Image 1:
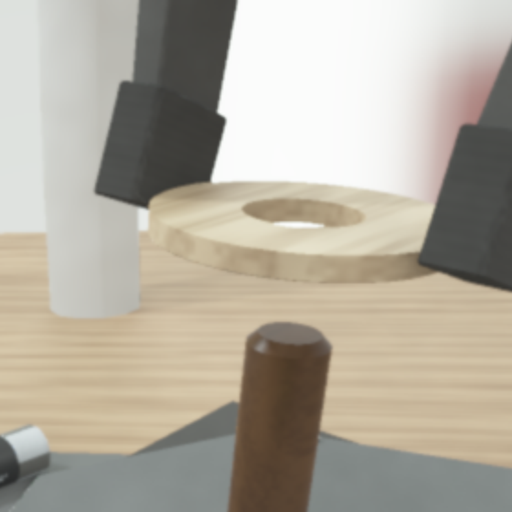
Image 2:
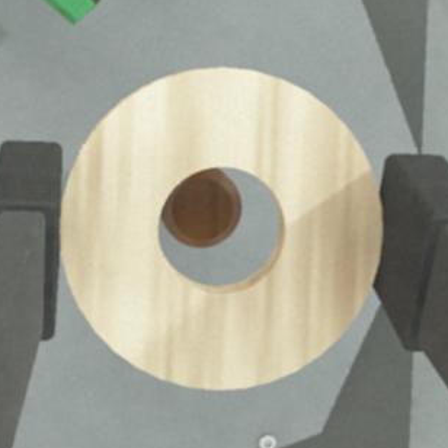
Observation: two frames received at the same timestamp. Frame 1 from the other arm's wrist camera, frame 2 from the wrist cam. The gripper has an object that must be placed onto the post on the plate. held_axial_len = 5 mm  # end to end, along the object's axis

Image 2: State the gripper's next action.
It's lined up and straight, so guide it straight on.
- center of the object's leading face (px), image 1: [300, 237]
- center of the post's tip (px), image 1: [290, 332]
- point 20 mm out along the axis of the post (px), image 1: [303, 226]
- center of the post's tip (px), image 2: [202, 209]
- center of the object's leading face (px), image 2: [217, 224]
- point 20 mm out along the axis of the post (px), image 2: [218, 231]
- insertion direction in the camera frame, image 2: [-0.02, -0.04, 1.00]
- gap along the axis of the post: 18.2 mm
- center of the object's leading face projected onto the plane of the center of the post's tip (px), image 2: [202, 205]
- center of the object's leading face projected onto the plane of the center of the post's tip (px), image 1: [287, 333]
